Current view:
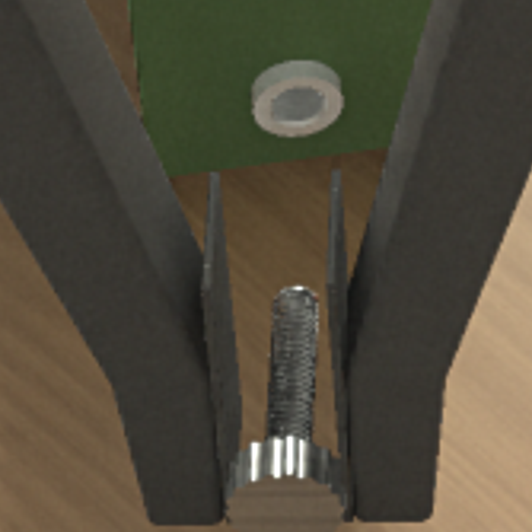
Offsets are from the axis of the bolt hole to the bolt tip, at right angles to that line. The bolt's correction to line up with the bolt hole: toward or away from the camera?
Away
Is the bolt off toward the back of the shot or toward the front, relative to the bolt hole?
Toward the front
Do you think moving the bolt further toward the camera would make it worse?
Yes
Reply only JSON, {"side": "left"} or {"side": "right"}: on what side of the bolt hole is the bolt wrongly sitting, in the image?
{"side": "left"}
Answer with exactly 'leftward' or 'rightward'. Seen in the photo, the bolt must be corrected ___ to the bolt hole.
rightward
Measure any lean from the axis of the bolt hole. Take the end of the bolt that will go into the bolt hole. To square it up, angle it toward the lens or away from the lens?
Toward the lens
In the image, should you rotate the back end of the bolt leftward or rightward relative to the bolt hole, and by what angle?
Rightward, 9°
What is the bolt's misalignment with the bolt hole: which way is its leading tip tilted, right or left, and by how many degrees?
Right, 9 degrees
